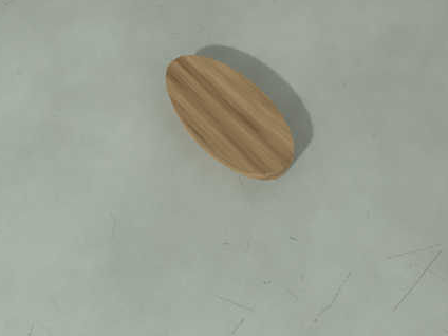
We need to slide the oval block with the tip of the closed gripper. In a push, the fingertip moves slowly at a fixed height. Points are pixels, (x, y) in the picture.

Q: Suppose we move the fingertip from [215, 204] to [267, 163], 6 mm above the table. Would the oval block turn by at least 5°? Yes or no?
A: Yes
